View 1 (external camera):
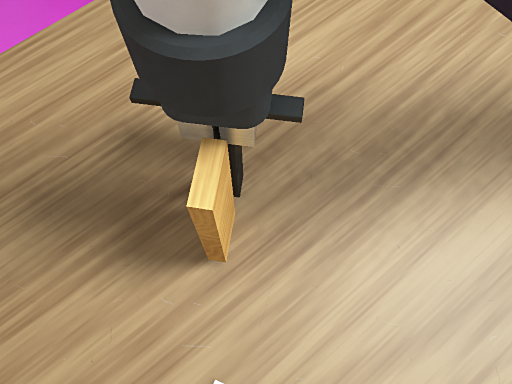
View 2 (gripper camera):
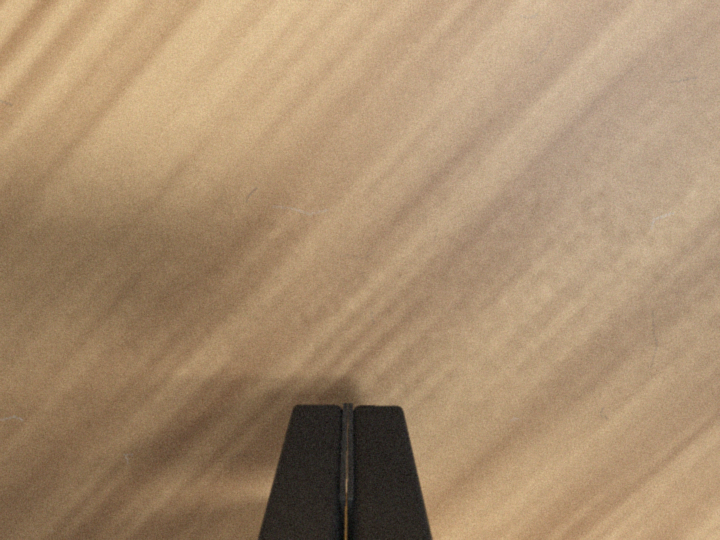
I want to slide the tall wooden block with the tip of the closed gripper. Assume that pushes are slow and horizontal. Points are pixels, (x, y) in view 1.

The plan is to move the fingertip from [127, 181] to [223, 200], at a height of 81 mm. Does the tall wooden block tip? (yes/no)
yes
